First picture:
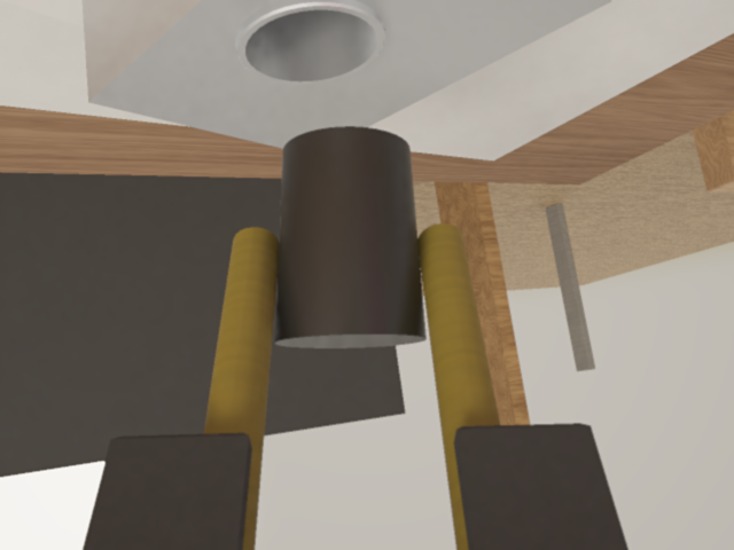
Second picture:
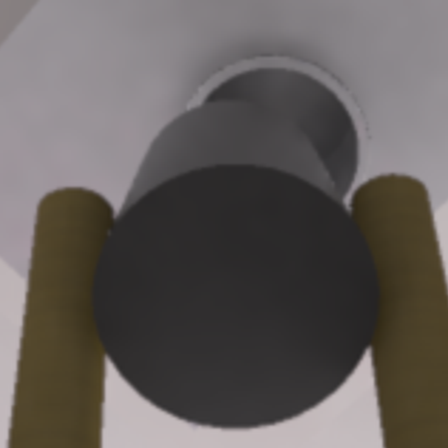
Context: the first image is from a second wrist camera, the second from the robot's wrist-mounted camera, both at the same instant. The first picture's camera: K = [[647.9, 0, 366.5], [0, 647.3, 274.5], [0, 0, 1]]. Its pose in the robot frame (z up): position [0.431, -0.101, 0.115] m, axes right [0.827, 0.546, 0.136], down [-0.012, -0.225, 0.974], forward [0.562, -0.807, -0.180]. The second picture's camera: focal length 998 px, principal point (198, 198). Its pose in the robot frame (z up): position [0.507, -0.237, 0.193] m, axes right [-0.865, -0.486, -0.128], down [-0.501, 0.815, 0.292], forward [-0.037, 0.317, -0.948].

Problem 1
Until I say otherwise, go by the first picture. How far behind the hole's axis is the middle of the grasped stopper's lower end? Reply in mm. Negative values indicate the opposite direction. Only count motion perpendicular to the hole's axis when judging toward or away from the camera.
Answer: 0.6
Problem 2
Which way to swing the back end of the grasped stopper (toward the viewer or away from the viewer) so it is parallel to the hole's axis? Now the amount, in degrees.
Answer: 0 deg
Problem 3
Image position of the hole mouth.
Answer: (311, 49)
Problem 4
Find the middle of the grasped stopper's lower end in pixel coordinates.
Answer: (346, 152)
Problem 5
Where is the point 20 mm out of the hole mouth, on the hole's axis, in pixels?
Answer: (324, 144)
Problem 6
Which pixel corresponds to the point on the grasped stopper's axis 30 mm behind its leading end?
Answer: (350, 307)
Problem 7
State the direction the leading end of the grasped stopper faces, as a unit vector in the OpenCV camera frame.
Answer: [-0.03, -0.98, 0.19]
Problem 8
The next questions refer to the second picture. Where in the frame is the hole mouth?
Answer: (271, 153)
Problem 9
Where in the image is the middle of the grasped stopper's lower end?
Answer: (230, 192)
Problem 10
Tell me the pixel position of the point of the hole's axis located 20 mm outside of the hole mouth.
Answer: (262, 191)
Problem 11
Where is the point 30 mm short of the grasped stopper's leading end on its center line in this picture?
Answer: (234, 277)
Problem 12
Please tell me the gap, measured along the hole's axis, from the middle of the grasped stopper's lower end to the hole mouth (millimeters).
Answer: 22.0 mm
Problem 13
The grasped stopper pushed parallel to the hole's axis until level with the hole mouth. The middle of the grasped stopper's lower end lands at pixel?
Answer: (245, 150)
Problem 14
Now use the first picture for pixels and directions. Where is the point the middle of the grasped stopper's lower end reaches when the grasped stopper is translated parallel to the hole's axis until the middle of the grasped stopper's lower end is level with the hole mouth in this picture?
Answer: (332, 48)
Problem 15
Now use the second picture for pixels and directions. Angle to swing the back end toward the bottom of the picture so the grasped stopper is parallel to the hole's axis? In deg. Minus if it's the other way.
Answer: 0
